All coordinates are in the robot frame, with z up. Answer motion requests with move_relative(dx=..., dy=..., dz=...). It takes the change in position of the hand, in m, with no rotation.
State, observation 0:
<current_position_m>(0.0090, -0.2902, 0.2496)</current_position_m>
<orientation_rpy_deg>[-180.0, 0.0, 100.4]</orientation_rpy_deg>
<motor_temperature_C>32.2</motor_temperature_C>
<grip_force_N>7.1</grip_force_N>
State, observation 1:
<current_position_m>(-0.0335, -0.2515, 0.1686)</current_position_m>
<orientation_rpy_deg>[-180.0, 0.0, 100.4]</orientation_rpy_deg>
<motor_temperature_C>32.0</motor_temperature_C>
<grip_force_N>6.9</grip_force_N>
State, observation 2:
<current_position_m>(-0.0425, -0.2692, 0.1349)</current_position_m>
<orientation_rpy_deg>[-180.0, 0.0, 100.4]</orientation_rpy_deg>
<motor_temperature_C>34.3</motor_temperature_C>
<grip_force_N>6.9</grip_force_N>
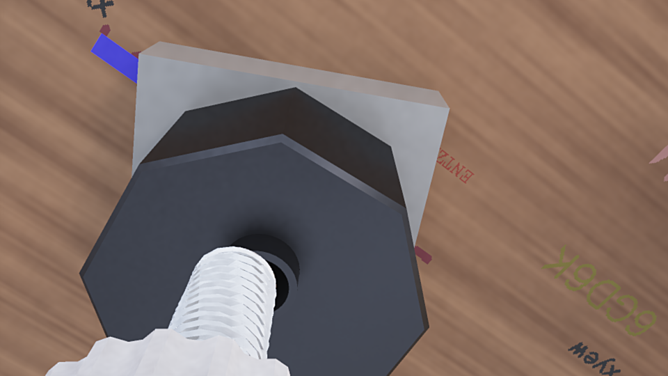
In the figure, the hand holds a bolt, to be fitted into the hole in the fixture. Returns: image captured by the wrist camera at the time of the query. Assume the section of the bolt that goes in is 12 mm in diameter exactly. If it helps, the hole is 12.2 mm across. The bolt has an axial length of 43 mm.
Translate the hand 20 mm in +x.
move_relative(dx=0.0200, dy=0.0000, dz=0.0000)
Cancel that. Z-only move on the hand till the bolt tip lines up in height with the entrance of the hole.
move_relative(dx=0.0000, dy=0.0000, dz=-0.0254)
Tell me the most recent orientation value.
[-180.0, 0.0, 100.4]
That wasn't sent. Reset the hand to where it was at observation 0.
move_relative(dx=0.0515, dy=-0.0210, dz=0.1147)
